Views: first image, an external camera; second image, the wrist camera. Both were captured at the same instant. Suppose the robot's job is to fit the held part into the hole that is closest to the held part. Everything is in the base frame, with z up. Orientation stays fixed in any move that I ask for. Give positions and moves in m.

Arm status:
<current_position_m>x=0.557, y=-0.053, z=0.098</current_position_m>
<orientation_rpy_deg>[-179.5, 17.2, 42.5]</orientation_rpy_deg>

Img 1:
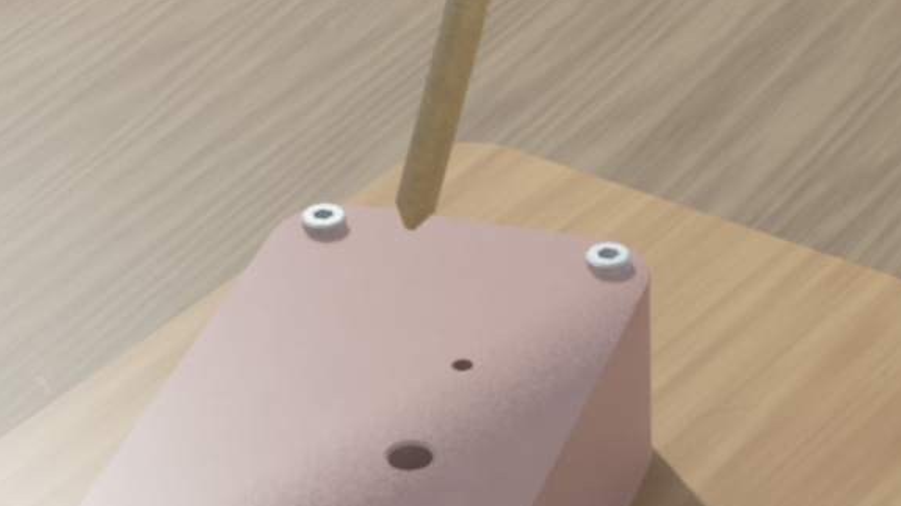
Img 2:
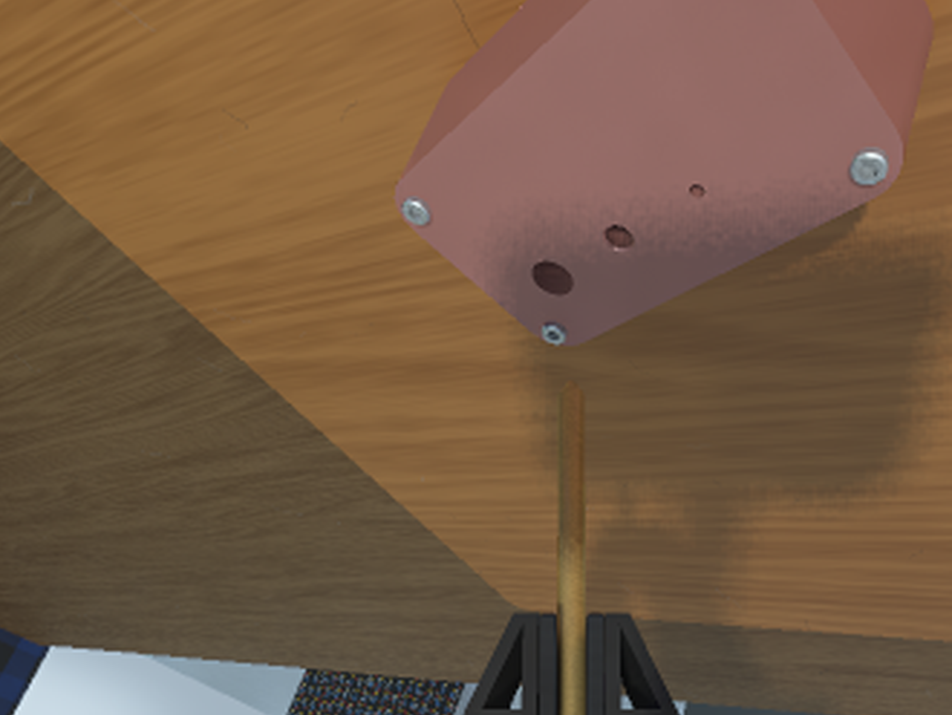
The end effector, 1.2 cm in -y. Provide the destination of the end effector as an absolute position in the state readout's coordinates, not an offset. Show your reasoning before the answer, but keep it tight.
Now at x=0.557, y=-0.053, z=0.098
Move by x=0.000, y=-0.012, z=0.000
x: 0.557 + 0.000 = 0.557
y: -0.053 - 0.012 = -0.065
z: 0.098 + 0.000 = 0.098
=> x=0.557, y=-0.065, z=0.098
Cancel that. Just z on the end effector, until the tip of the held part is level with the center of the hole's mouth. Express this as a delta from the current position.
x=0.000, y=0.000, z=-0.030
